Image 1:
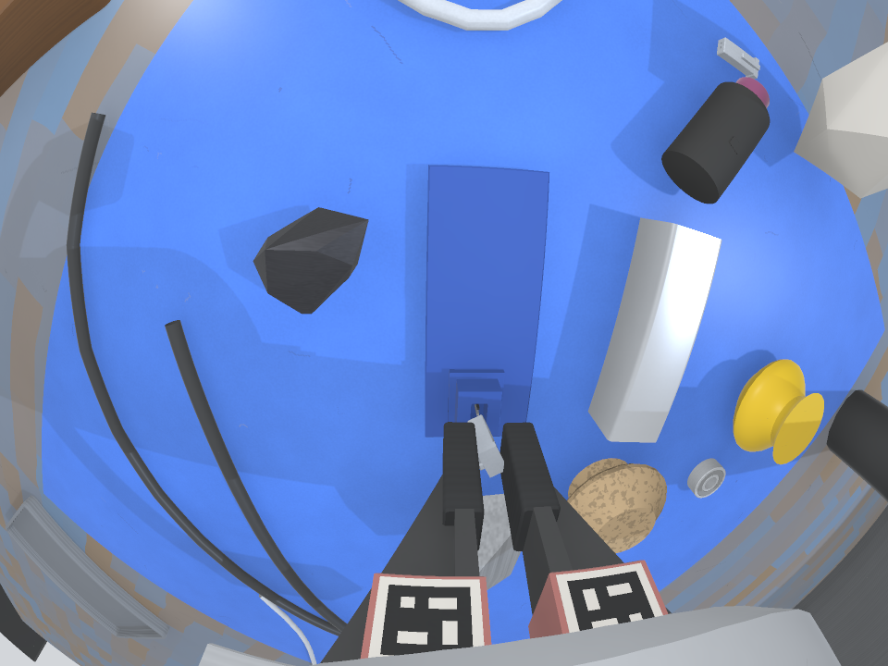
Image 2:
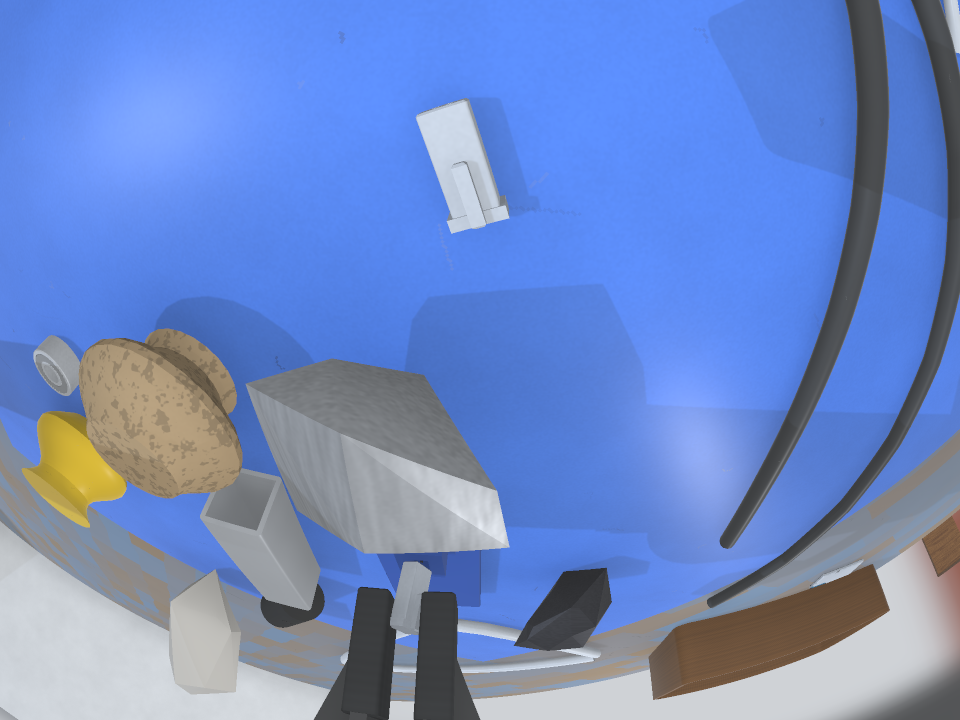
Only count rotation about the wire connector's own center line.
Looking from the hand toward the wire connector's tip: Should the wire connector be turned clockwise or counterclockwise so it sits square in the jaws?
clockwise
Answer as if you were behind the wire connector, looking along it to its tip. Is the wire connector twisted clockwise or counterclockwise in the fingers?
counterclockwise
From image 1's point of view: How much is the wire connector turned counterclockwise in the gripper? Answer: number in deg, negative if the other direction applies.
27
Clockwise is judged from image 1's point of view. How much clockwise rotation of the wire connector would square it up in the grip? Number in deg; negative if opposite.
27
